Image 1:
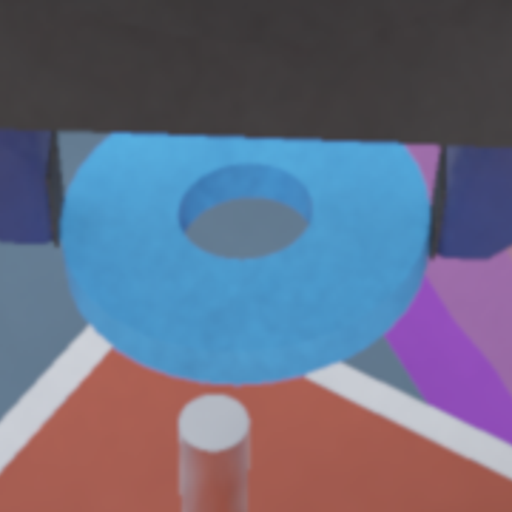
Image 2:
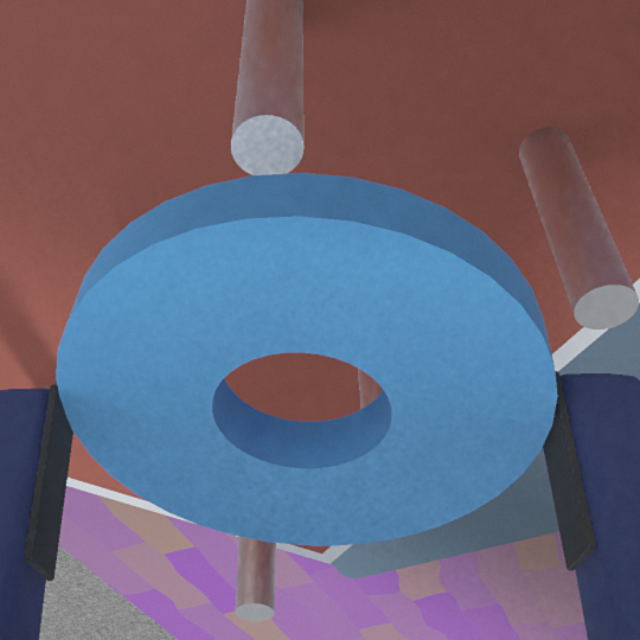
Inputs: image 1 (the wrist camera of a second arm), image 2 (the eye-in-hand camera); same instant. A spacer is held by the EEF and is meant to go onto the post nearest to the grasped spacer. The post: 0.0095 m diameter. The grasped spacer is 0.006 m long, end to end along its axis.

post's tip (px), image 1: [213, 422]
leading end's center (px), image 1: [248, 244]
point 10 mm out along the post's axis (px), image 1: [213, 374]
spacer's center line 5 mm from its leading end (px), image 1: [245, 215]
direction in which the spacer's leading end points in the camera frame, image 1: [0.02, 0.80, 0.60]
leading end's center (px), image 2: [304, 367]
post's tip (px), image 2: [267, 147]
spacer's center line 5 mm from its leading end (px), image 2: [301, 406]
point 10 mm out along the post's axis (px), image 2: [265, 193]
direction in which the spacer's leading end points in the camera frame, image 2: [0.08, -0.69, 0.72]
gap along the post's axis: 36.9 mm
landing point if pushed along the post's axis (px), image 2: [303, 157]
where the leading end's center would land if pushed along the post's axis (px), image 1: [247, 432]
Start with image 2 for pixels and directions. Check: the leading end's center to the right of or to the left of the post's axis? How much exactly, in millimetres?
4.7 mm right
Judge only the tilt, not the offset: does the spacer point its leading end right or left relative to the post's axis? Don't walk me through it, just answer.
right
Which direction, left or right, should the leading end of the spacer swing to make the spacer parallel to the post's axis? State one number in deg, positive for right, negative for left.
-3.2
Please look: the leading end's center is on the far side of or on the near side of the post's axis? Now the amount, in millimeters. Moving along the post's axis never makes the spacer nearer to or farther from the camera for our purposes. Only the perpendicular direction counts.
1.3 mm to the far side
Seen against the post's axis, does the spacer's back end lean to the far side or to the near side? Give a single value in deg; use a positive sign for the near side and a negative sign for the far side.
0.6
